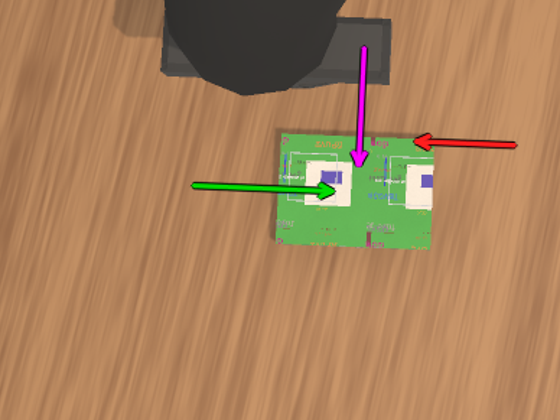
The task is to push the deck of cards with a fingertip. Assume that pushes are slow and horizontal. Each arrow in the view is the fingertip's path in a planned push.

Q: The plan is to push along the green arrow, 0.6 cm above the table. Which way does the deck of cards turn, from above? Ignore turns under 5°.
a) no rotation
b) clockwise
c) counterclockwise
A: a
